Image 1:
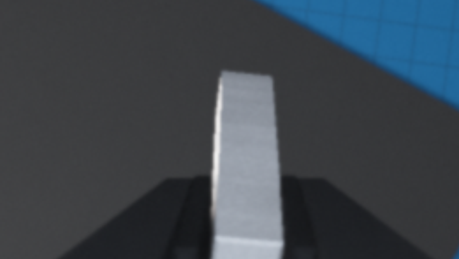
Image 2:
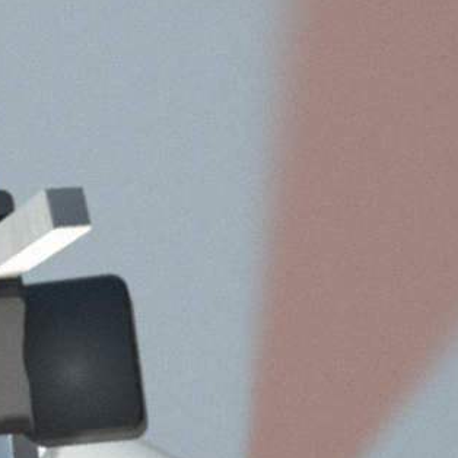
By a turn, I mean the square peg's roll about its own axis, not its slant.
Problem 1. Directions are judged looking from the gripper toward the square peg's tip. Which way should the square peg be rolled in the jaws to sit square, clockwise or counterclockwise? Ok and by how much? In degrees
7° counterclockwise

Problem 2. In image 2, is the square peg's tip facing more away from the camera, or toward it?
toward

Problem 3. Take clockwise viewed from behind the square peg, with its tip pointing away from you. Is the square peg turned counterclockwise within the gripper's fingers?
no
